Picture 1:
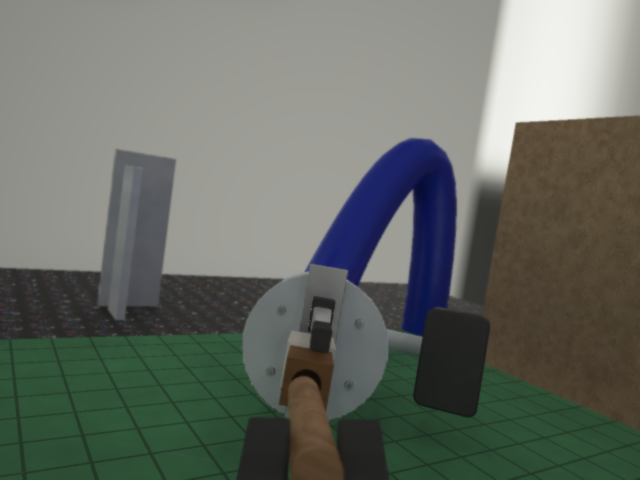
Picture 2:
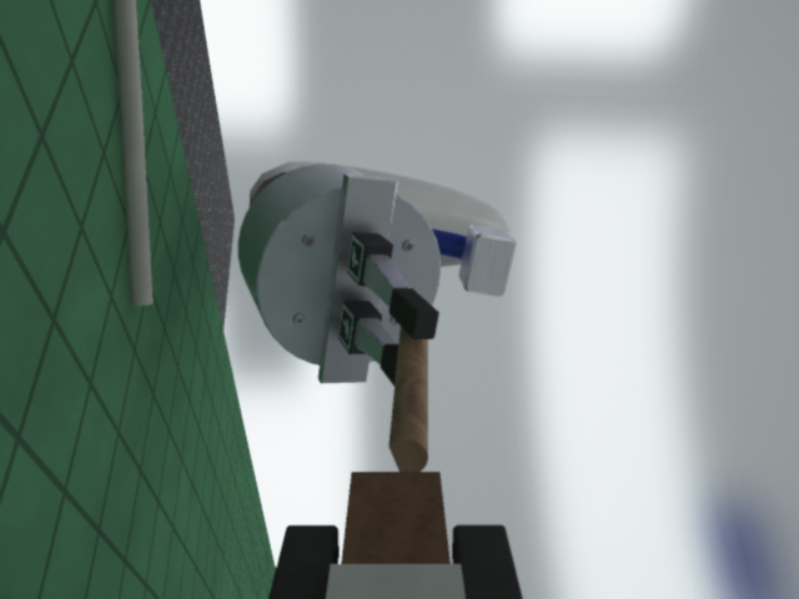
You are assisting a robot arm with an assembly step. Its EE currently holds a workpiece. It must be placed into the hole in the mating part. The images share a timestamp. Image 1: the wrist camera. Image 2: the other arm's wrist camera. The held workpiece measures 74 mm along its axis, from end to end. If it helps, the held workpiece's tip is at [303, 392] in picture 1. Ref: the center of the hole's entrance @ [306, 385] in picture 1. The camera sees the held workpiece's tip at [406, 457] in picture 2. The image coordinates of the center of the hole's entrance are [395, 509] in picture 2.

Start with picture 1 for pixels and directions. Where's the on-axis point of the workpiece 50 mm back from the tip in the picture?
[310, 438]
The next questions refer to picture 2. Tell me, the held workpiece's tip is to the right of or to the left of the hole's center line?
right
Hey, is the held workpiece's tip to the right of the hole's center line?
yes
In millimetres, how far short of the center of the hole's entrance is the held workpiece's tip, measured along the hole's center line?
21.1 mm
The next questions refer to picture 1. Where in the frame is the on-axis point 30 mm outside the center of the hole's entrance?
[304, 408]
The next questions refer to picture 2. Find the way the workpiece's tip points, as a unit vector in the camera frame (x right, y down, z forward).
[-0.05, 0.37, -0.93]
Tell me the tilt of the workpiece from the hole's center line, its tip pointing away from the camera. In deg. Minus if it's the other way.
3
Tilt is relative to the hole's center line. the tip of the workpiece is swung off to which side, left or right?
left
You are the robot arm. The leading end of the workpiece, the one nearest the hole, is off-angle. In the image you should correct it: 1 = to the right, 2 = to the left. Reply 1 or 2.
1
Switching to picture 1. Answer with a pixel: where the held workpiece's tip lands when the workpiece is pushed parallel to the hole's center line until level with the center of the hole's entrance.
[304, 377]
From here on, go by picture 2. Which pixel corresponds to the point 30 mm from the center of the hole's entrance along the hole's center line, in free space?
[395, 434]
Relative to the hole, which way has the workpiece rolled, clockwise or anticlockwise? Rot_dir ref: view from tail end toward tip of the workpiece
clockwise
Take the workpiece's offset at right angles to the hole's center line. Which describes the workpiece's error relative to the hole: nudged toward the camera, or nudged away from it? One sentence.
It's nudged away from the camera.
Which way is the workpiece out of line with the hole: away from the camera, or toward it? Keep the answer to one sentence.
It is out of line away from the camera.
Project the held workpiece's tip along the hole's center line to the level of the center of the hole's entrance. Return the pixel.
[407, 513]
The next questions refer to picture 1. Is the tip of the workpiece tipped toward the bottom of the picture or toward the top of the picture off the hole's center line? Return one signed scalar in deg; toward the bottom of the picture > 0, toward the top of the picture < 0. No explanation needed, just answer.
2
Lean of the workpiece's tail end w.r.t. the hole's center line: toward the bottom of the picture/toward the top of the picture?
up
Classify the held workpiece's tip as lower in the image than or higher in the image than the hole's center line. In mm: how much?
higher, 2.7 mm
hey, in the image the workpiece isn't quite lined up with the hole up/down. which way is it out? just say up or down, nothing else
up
